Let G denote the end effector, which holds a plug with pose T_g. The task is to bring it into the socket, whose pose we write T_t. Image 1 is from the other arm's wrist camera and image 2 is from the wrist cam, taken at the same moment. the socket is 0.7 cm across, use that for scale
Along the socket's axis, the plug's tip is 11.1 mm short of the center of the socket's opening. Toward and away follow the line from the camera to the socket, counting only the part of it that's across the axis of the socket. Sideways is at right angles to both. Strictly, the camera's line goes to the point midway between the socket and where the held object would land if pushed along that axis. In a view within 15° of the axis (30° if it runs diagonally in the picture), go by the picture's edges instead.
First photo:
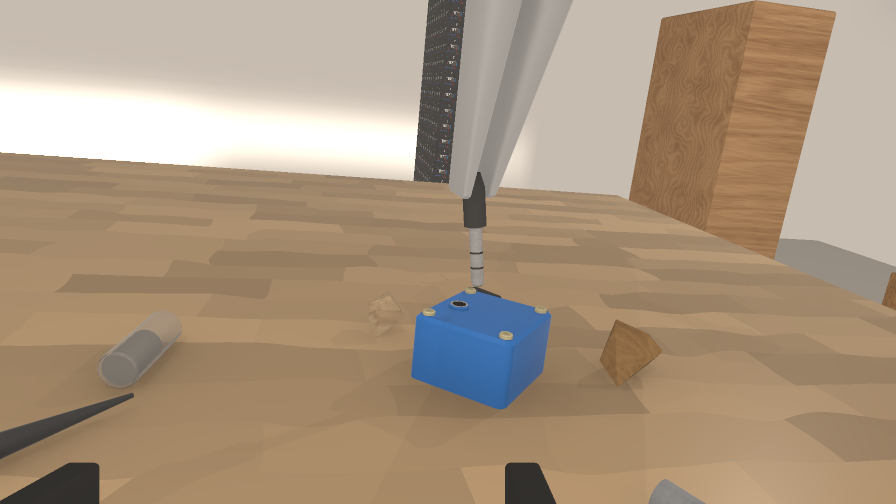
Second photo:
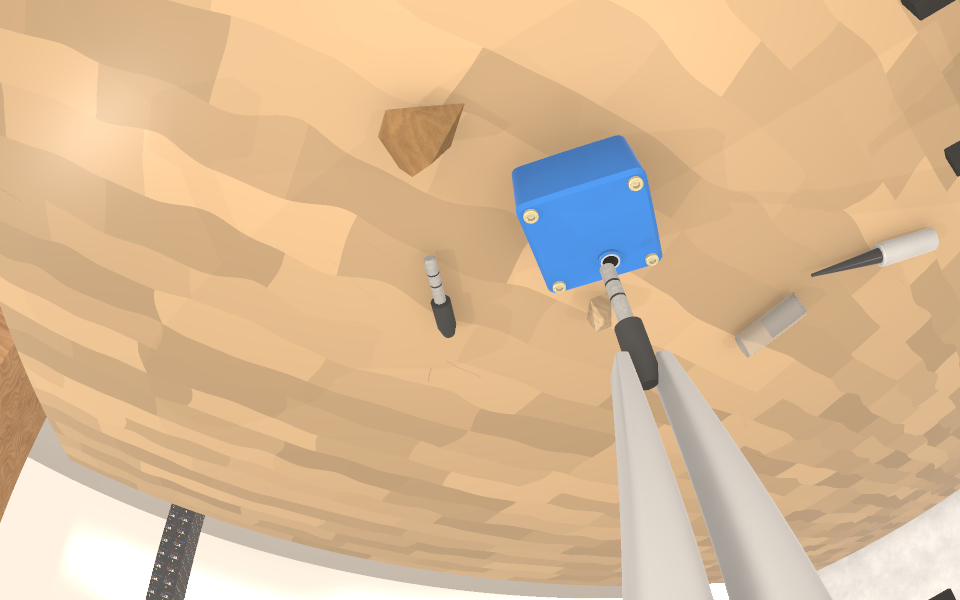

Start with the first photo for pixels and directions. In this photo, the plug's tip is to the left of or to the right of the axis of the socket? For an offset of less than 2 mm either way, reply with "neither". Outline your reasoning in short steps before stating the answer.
Tip at (477, 285), socket at (459, 303)
Gap along the axis ≈ 11.1 mm
Pushed straight in, it lands at (475, 306)
Its miss has a component of 16.4 px to the right
Scale that way ≈ 2.01 px/mm
Offset = 16.4 / 2.01 = 8.2 mm
Answer: right
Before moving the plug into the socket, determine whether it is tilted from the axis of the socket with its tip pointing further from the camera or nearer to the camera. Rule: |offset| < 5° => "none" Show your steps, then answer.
If it were straight, the plug would be seen about 72° from end-on
It's seen about 73° from end-on
Its back end leans 73 - 72 = 1° further from the camera, so its tip points nearer to the camera
Answer: none
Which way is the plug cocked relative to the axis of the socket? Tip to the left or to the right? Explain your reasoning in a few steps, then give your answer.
Tip at (477, 285)
30 mm back along its center line: (475, 225)
If it were straight, that would be at (484, 226)
The difference has a component of 9.6 px to the left
At about 2.09 px/mm, that's 9.6 / 2.09 = 4.6 mm
Its back end leans asin(4.6 / 30) = 9° that way, so its tip points to the right
Answer: right
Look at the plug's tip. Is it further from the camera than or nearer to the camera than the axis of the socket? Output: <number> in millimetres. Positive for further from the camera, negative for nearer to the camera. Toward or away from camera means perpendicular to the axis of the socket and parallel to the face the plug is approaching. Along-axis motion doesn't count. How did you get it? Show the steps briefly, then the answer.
The first photo: tip at (477, 285), socket at (459, 303)
The second photo: tip at (606, 266), socket at (610, 262)
Let g be the gap along the axis, d the offset away from the first photo's camera, and s the offset to the right in the first photo
s ≈ 8.1 mm
In the first photo it looks 10.0 mm out along the axis: 0.94 g + 0.34 d = 10.0
In the second photo it looks -2.2 mm across the axis (right is positive): -0.92 d - 0.4 s = -2.2
Solving: g = 11.0 mm, d = -1.1 mm
Answer: -1.1
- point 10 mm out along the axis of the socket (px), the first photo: (461, 284)
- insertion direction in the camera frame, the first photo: [-0.10, 0.96, 0.26]
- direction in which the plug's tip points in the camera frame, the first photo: [0.06, 0.97, 0.24]
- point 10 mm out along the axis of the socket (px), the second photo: (615, 277)
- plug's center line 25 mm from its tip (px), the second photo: (624, 315)
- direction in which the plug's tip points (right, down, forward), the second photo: [-0.11, -0.76, 0.64]
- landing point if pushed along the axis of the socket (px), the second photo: (601, 250)
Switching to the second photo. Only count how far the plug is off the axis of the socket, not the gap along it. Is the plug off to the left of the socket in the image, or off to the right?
It's off to the left.
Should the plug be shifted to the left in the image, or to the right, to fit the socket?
It should be shifted to the right.
